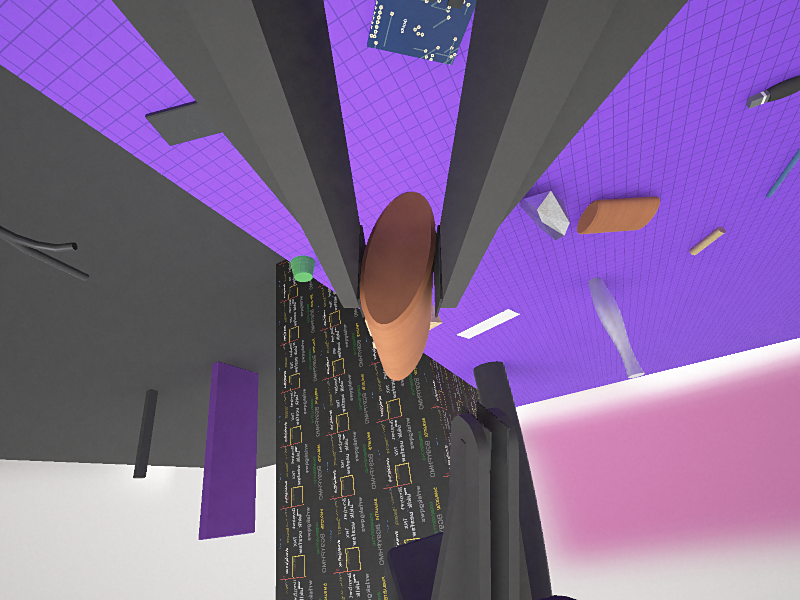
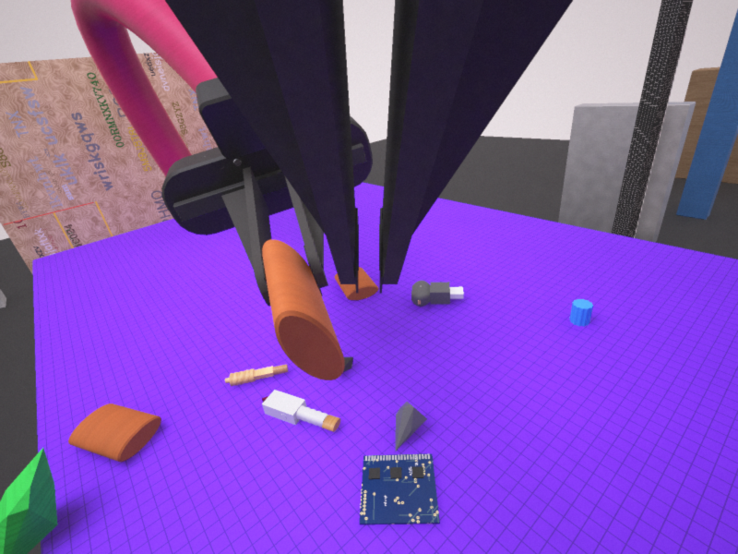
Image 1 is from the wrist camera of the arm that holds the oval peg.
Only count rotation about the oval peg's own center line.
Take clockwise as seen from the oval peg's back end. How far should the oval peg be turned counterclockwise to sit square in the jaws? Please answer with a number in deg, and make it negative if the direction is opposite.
12
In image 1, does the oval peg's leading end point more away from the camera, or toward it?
away
